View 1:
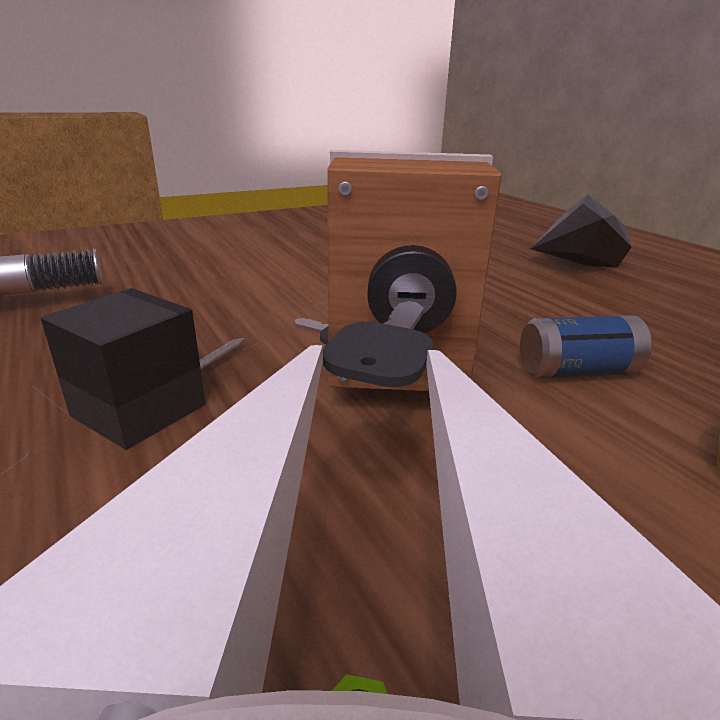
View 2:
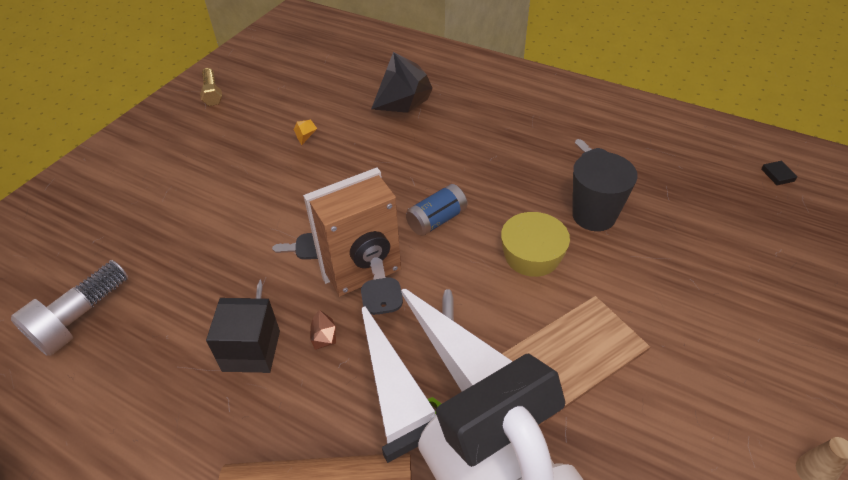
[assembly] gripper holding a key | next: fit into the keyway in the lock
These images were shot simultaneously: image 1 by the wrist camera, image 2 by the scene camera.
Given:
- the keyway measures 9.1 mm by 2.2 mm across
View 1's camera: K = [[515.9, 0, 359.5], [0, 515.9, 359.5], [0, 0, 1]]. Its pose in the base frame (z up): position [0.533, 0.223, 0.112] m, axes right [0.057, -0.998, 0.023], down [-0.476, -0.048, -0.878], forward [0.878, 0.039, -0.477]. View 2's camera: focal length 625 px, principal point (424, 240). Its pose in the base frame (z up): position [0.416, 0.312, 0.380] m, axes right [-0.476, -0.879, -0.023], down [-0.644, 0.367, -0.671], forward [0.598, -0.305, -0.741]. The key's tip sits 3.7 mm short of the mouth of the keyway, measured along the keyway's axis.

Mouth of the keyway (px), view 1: (411, 295)
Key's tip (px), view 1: (412, 304)
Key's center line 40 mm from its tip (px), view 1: (368, 366)
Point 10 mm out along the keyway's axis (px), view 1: (413, 307)
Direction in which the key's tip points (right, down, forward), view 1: [0.36, -0.47, 0.80]
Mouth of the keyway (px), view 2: (372, 253)
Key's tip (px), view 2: (375, 258)
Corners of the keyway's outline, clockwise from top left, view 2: (366, 255), (378, 250), (378, 252), (366, 257)
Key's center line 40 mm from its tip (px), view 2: (383, 305)
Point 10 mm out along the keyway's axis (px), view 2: (378, 263)
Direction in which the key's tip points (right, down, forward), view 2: [-0.18, -0.75, 0.63]
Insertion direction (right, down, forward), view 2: [-0.49, -0.64, 0.59]
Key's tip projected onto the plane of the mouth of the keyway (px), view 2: (372, 254)
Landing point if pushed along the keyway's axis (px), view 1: (412, 300)
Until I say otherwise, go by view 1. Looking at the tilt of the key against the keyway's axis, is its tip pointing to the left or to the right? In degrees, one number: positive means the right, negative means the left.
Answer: 19
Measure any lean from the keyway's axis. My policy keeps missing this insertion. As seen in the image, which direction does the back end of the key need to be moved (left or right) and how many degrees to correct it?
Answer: Right, 19 degrees
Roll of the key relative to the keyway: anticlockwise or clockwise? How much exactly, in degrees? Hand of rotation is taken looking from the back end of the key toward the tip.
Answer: 0°
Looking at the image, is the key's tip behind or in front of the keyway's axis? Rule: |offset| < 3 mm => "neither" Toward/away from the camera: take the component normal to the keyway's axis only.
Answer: neither
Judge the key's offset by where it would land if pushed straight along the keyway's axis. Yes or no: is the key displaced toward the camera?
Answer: No
